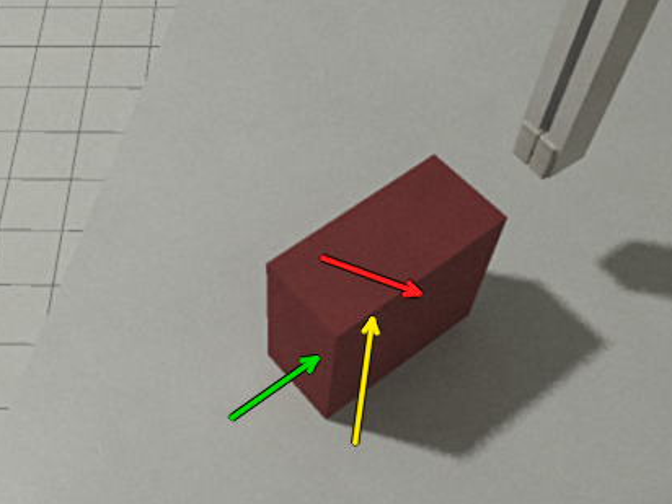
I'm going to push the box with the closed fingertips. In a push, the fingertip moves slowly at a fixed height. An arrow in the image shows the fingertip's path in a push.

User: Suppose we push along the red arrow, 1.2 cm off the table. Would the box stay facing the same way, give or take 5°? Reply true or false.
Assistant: false
